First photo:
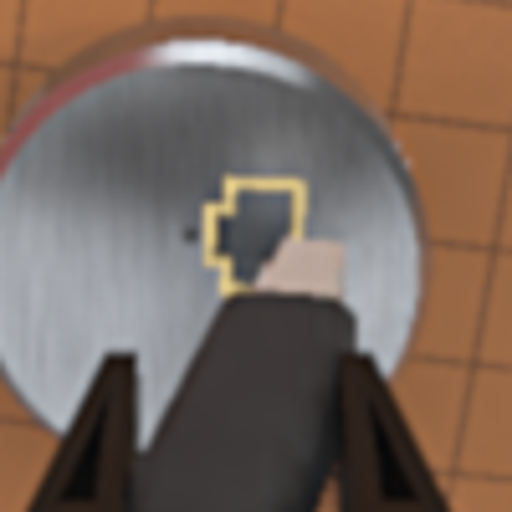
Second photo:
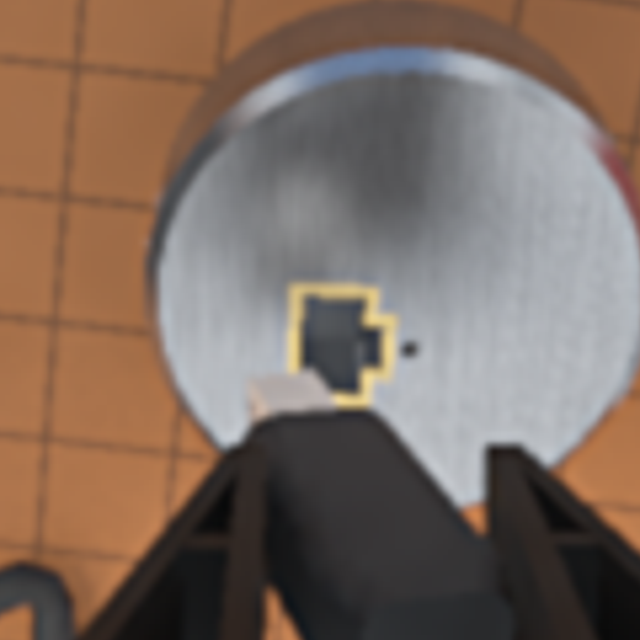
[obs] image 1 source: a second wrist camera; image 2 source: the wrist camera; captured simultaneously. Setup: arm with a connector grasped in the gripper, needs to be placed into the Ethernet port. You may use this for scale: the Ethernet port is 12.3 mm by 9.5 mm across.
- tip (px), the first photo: (315, 287)
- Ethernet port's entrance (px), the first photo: (262, 237)
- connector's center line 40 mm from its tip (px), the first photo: (234, 480)
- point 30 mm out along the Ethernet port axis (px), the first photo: (268, 318)
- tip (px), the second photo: (281, 427)
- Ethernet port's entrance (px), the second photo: (331, 345)
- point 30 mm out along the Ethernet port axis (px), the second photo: (334, 478)
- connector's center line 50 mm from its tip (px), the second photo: (420, 638)
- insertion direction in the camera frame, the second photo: [0.00, -0.52, 0.86]
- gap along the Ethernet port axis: 19.5 mm
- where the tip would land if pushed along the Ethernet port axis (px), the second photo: (283, 345)
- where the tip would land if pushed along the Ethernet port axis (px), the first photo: (306, 237)
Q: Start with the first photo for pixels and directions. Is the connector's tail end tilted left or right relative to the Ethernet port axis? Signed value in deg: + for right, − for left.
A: -14
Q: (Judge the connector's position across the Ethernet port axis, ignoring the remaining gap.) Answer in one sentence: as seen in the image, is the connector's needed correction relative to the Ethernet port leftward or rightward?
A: Its needed correction is leftward.
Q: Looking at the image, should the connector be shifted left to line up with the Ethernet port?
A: Yes
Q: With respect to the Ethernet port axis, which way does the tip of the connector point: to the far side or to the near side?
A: near side
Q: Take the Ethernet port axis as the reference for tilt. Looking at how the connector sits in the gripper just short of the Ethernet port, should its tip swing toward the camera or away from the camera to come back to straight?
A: Its tip should swing 7° away from the camera.
